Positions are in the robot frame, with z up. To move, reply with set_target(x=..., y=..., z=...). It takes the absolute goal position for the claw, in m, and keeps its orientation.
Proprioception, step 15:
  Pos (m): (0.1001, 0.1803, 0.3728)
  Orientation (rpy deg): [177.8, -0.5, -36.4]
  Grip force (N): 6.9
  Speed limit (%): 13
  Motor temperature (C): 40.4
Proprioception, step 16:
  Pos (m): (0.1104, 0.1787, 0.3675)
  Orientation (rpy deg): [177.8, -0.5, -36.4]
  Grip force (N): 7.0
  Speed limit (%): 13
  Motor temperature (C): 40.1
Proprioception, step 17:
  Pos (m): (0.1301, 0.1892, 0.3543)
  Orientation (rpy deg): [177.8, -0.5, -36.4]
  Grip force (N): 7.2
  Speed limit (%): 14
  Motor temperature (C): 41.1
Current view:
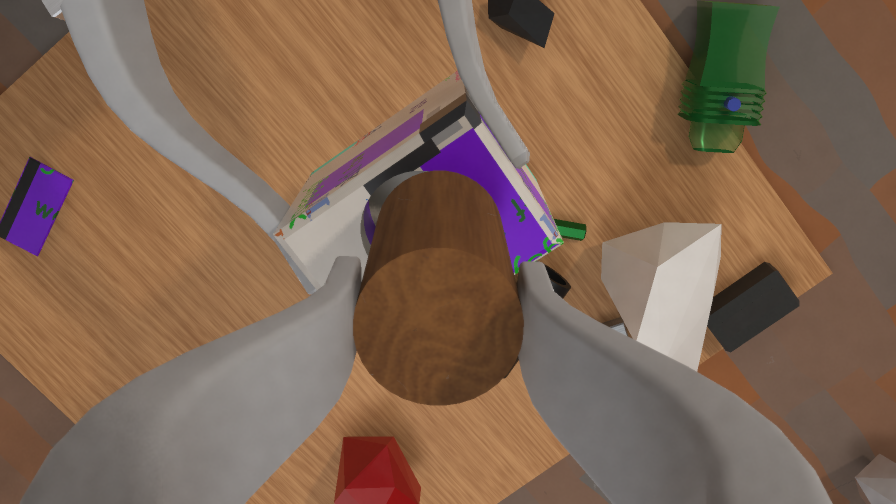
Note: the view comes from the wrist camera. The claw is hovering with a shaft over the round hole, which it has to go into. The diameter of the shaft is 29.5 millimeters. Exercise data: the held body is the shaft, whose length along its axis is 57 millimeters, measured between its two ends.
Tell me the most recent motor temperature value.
41.1 C

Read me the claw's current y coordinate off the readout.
0.1892 m
